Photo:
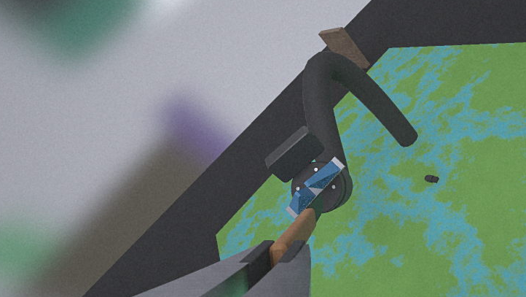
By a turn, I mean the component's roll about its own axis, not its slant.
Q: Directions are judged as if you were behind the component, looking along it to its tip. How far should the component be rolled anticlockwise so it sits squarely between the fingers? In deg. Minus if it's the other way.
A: -7
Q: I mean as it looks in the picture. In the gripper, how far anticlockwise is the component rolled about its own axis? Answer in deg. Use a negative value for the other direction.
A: 7
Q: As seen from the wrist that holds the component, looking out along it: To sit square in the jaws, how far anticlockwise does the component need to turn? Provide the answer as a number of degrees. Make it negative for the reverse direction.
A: -7
